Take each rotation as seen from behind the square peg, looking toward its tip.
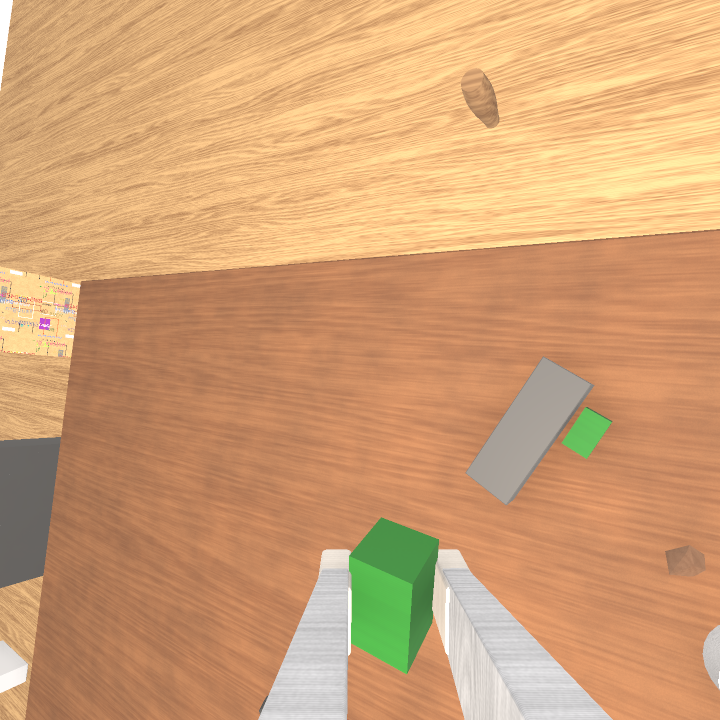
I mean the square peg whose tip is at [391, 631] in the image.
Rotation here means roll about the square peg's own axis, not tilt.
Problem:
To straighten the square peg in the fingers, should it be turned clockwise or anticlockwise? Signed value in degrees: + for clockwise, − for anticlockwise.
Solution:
-31.3
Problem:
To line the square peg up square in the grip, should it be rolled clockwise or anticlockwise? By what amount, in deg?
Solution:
anticlockwise, 31.3°
